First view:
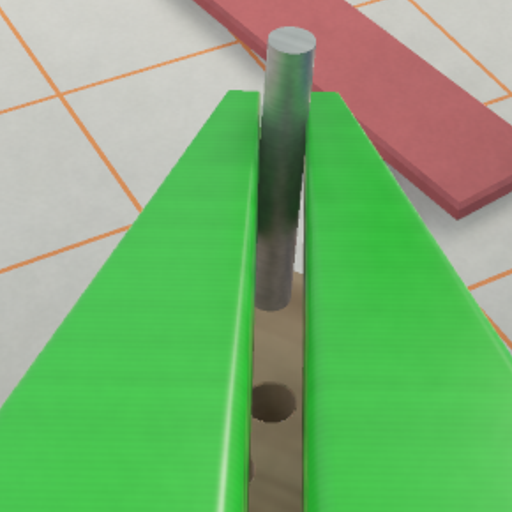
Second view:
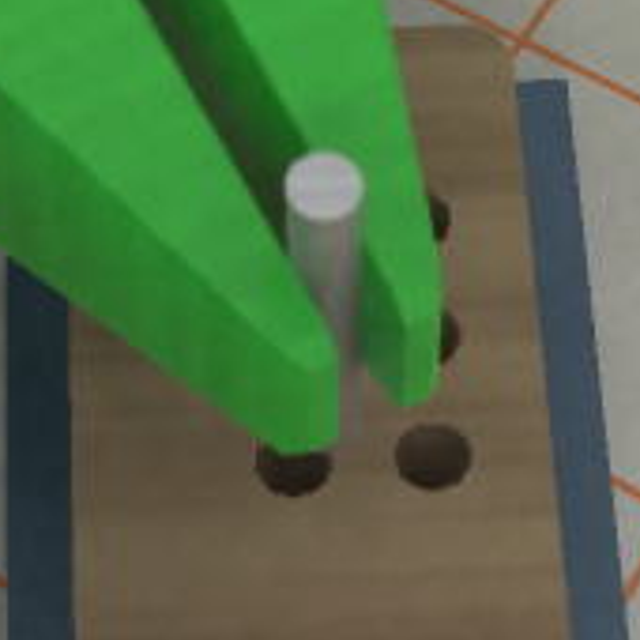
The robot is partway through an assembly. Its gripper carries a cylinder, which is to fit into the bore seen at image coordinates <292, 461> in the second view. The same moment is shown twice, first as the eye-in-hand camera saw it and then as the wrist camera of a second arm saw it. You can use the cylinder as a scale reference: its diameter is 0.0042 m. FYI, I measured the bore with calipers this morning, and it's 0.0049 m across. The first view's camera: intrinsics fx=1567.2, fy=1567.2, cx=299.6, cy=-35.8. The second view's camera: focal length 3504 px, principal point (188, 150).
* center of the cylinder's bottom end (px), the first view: (269, 295)
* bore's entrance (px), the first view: (270, 401)
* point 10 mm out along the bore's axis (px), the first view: (274, 329)
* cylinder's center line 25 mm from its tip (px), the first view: (288, 82)
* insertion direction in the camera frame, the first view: [-0.05, 0.83, 0.55]
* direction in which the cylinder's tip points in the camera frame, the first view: [-0.08, 0.85, 0.51]
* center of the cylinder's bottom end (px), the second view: (327, 422)
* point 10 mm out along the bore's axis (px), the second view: (291, 386)
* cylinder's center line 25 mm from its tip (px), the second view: (324, 225)
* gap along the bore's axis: 11 mm
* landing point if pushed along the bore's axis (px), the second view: (328, 502)
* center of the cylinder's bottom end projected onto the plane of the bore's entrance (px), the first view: (265, 373)

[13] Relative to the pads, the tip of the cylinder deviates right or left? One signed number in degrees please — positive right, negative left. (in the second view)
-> 3

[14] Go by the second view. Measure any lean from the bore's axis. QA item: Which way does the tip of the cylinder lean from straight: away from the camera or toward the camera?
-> The tip leans 3° away from the camera.

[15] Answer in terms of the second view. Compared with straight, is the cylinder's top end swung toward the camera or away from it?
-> The top end is swung toward the camera.

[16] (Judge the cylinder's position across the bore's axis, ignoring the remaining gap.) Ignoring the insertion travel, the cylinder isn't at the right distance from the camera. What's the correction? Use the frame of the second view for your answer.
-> Move it farther from the camera.

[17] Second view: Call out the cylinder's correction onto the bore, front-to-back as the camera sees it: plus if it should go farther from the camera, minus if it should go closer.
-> +3 mm

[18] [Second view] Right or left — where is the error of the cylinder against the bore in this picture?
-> Right

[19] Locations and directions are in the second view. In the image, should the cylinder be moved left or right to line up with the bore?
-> Left
